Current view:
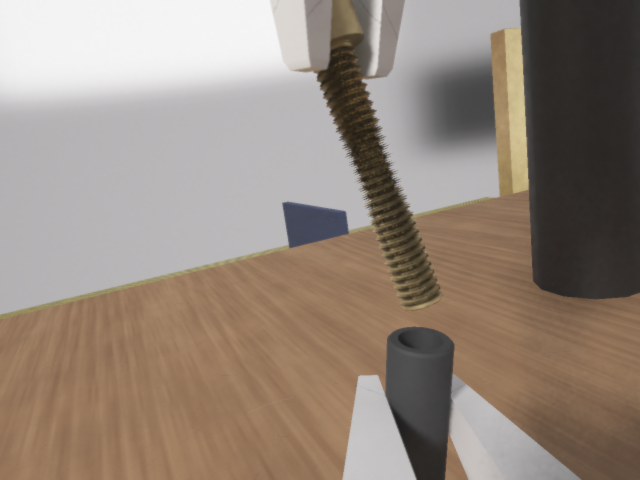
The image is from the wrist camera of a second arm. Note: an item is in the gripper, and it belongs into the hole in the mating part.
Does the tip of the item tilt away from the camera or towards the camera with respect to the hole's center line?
towards
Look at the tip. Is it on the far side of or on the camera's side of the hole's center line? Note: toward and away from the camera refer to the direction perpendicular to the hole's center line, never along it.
camera's side
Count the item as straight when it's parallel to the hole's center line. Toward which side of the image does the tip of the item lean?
Right
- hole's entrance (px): x=420, y=339
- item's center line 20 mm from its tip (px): x=371, y=162
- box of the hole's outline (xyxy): [397, 329, 443, 349]
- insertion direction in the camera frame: [0.00, 0.97, 0.23]
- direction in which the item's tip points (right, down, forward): [0.36, 0.93, 0.09]
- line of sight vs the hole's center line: 65°
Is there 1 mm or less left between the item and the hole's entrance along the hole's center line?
no
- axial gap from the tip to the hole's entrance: 8 mm
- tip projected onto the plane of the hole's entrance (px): x=419, y=353
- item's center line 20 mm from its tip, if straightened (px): x=430, y=151
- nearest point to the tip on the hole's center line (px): x=422, y=291
